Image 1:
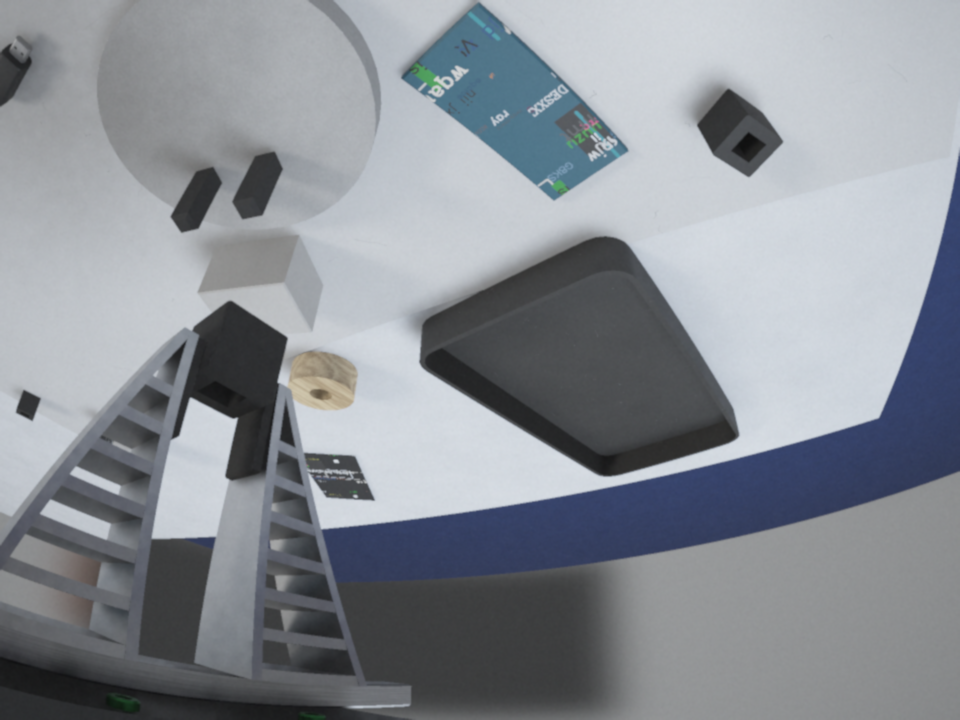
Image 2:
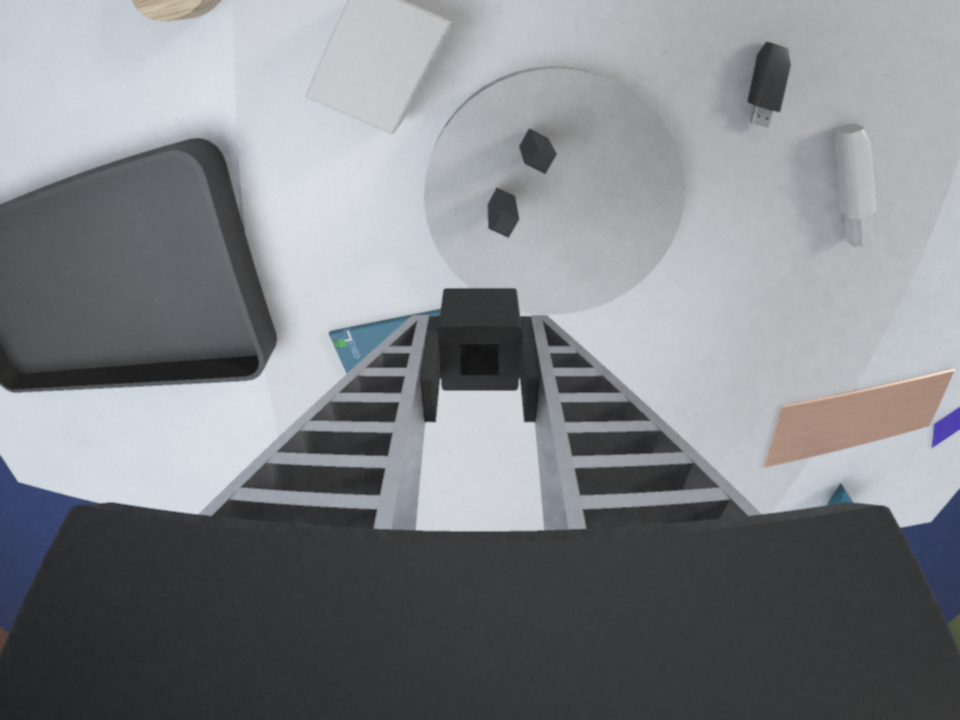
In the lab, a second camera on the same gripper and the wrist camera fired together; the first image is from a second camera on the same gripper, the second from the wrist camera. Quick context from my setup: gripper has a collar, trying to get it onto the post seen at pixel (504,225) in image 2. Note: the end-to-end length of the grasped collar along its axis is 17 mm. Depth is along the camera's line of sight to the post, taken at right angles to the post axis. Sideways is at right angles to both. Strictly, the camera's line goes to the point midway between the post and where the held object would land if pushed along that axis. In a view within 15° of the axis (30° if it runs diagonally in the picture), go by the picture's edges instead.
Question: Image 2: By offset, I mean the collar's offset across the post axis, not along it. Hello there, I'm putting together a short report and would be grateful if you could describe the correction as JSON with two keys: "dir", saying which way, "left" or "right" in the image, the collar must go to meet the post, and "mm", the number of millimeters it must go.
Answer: {"dir": "right", "mm": 8}

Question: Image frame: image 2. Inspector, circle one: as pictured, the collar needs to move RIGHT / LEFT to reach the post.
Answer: Right

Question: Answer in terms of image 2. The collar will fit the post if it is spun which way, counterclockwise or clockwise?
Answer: clockwise

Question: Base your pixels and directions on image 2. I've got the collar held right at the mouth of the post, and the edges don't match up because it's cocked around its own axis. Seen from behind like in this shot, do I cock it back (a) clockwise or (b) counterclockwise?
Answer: a

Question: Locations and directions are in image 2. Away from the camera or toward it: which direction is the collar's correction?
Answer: Toward the camera.

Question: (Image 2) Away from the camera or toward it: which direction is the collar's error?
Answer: Away from the camera.
